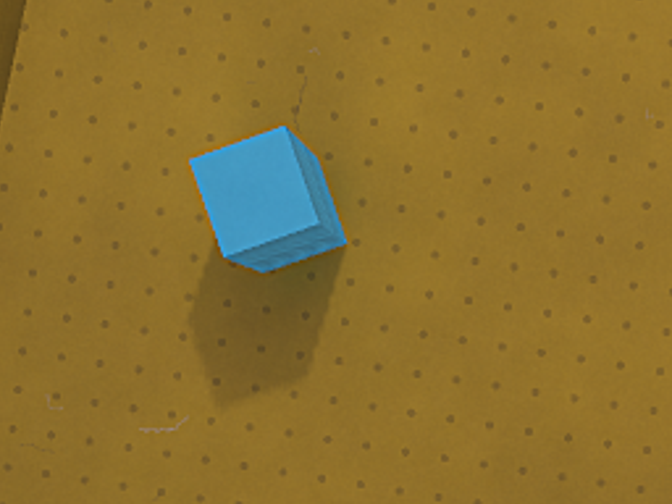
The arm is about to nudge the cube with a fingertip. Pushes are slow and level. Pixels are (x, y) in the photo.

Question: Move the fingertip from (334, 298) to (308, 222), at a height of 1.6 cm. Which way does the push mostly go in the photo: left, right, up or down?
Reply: up

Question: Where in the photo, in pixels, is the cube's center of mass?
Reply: (273, 204)

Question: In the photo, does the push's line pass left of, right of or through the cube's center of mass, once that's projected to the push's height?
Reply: Right of it

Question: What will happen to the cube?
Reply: It slides, and turns counterclockwise by about 30° (seen from above).
